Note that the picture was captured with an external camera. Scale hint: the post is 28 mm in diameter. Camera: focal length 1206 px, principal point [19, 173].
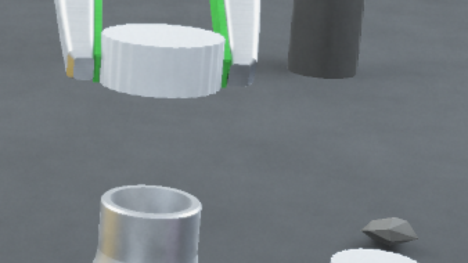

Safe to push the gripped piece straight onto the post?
Yes. It's lined up and straight, so push it straight on.
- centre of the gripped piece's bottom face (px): [159, 83]
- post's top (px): [151, 200]
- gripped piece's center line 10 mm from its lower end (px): [162, 47]
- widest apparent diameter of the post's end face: 97 px
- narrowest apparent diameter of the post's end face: 30 px
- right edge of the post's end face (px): [199, 203]
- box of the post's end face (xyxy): [103, 185, 199, 216]
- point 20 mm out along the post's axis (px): [156, 131]
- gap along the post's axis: 33 mm
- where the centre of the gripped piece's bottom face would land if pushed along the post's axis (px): [151, 200]
